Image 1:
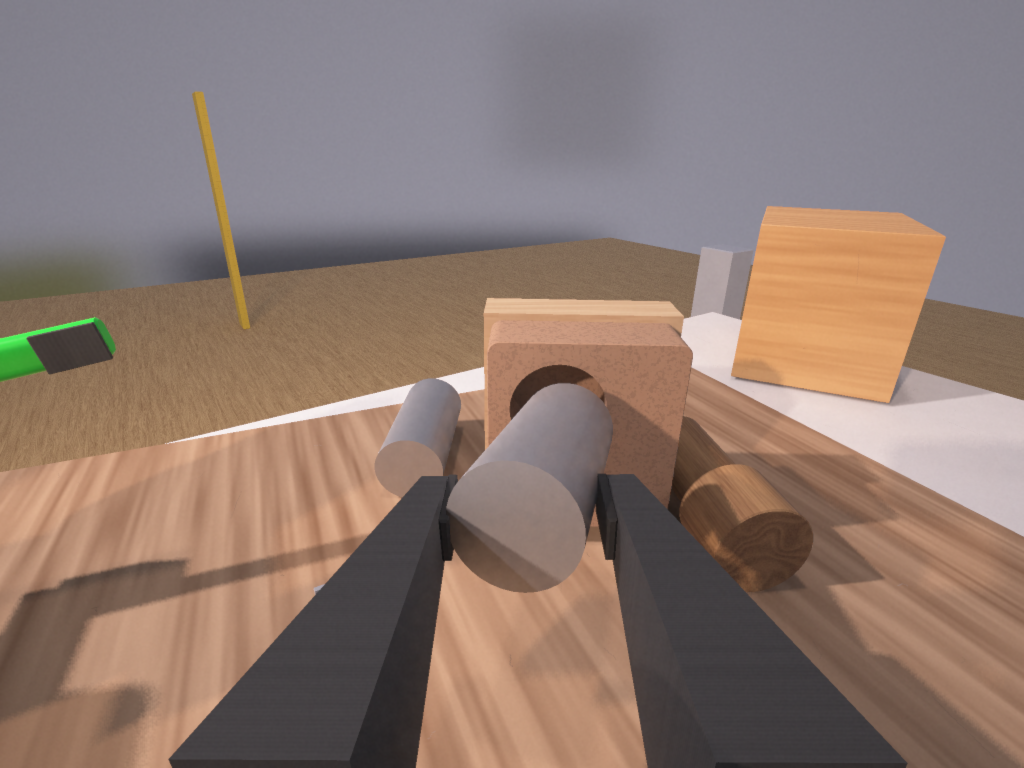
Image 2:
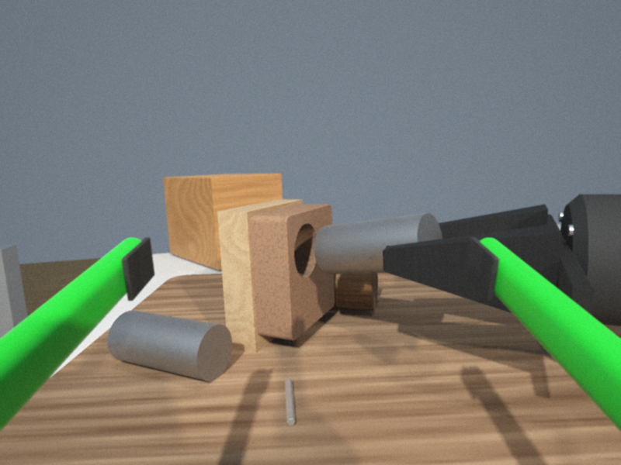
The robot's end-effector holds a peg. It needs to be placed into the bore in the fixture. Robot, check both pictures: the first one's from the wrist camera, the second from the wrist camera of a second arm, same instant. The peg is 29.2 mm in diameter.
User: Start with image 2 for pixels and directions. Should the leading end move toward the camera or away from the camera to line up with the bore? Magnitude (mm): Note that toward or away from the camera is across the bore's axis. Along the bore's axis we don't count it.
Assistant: Toward, 1 mm
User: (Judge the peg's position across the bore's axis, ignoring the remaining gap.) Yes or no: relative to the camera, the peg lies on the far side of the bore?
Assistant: Yes
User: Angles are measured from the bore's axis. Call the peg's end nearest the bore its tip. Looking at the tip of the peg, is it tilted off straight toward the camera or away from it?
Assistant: Away
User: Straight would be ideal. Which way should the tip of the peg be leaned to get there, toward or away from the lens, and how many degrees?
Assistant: Toward the lens, 16°
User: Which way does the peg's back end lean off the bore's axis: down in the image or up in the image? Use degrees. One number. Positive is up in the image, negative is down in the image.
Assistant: 6
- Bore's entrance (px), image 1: x=558, y=409
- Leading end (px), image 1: x=566, y=428
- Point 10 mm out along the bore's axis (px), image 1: x=559, y=423
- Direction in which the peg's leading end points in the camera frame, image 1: [0.26, -0.24, 0.94]
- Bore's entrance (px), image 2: x=306, y=250
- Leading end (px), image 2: x=329, y=249
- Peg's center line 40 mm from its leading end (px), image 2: x=388, y=245
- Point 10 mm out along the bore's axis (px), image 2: x=321, y=251
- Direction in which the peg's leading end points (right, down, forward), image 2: [-0.76, 0.09, 0.65]
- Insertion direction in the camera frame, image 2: [-0.91, -0.03, 0.42]
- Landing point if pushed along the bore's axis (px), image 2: x=307, y=248
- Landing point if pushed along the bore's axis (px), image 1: x=562, y=407
